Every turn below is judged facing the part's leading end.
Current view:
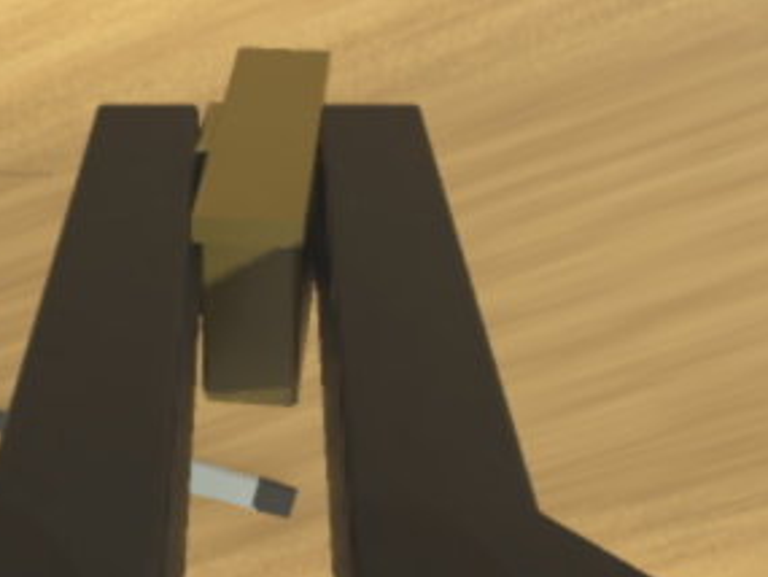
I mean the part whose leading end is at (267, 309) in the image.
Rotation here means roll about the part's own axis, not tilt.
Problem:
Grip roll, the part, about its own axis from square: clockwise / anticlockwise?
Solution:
Anticlockwise
